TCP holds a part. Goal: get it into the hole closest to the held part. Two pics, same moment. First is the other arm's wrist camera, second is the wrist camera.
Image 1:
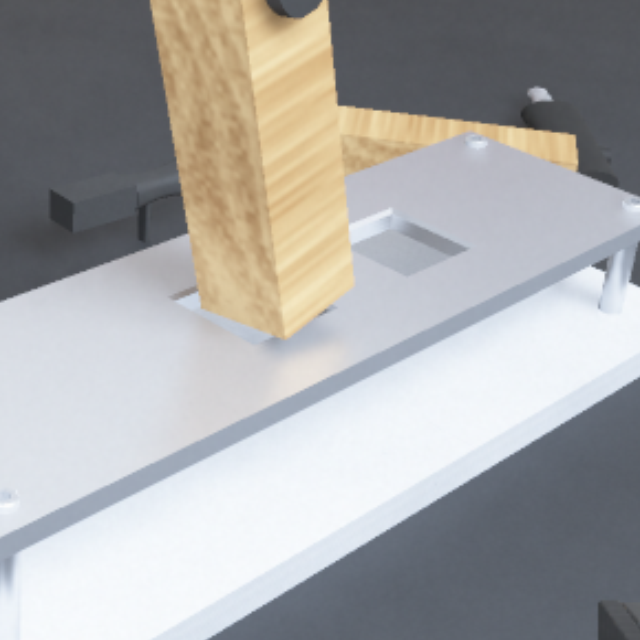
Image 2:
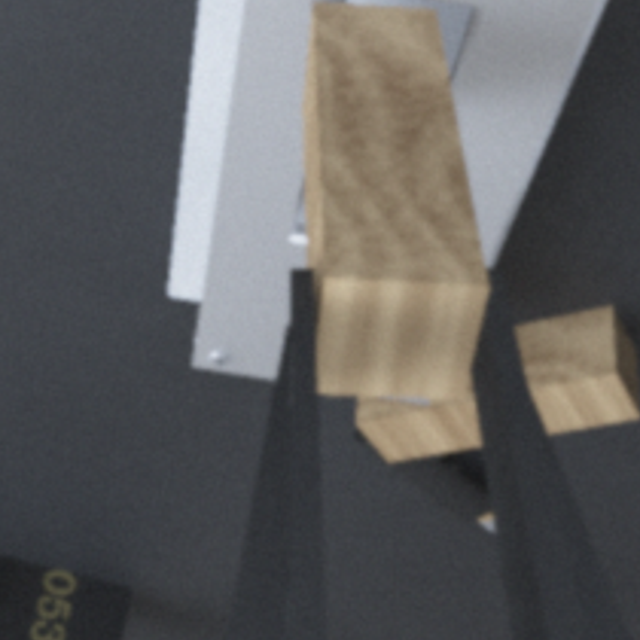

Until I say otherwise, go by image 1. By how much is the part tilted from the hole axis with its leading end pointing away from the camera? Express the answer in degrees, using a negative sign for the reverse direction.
5

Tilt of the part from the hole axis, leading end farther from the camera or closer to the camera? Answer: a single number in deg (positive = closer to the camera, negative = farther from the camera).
-5

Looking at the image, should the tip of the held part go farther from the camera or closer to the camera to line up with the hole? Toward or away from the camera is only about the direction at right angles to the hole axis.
farther

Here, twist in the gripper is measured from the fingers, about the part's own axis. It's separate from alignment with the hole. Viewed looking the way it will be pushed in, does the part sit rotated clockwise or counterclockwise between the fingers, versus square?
clockwise

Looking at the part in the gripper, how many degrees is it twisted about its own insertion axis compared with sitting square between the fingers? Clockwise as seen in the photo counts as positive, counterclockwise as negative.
4°
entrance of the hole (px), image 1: (252, 302)
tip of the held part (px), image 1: (277, 297)
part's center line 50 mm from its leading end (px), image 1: (241, 15)
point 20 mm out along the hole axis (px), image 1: (262, 194)
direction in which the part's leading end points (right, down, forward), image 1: [0.13, 0.81, 0.57]
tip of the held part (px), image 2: (367, 58)
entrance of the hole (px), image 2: (400, 48)
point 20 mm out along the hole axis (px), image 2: (393, 141)
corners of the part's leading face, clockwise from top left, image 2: (312, 1), (436, 8), (418, 112), (302, 106)
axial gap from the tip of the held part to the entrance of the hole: 2.8 mm
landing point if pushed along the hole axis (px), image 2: (368, 46)
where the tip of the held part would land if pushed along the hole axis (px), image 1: (276, 311)
